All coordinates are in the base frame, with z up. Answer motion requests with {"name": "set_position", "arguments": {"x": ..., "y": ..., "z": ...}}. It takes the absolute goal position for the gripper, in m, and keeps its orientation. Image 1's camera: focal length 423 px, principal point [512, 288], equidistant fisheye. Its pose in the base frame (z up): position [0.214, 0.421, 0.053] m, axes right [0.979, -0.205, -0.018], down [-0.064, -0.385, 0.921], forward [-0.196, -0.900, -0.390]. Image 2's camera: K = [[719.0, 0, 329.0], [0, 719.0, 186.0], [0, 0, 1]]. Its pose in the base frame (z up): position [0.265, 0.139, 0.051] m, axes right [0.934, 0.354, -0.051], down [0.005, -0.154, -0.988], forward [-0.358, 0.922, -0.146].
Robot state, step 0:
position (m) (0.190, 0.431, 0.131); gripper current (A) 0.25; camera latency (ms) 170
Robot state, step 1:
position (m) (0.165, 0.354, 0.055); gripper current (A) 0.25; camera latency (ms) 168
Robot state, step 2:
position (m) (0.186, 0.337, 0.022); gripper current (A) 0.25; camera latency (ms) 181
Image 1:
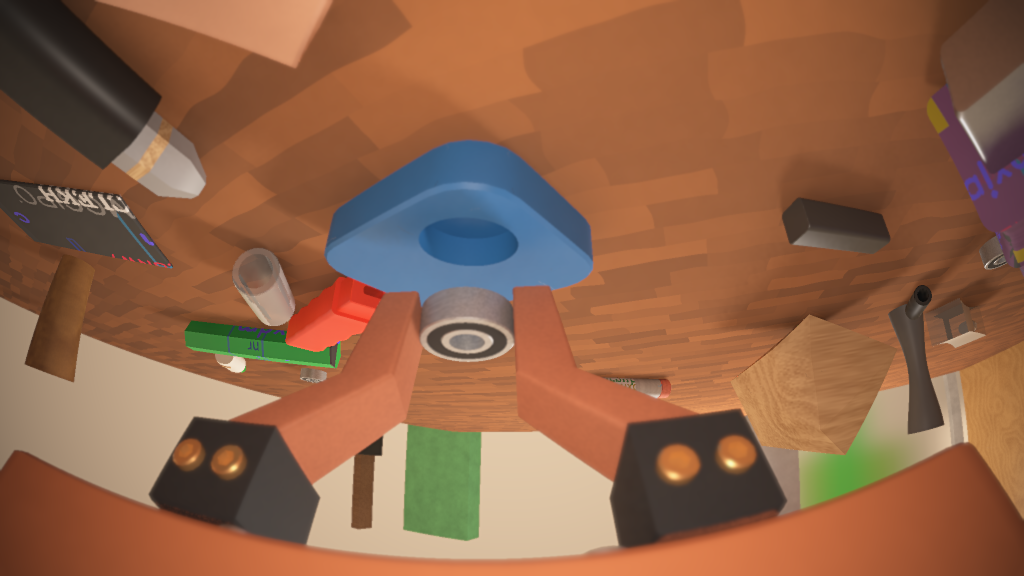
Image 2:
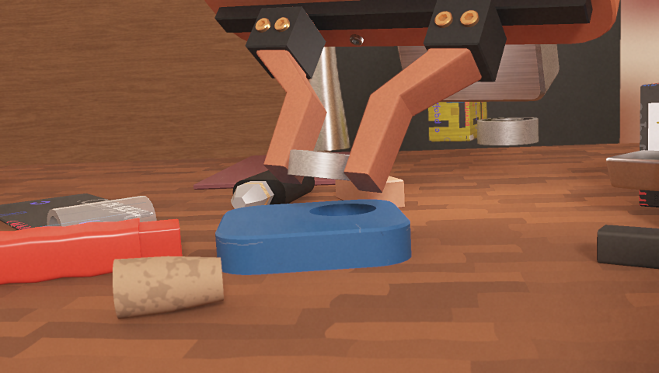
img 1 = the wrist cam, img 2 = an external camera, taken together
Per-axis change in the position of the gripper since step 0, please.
(-0.004, -0.094, -0.109)
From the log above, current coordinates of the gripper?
(0.186, 0.337, 0.022)
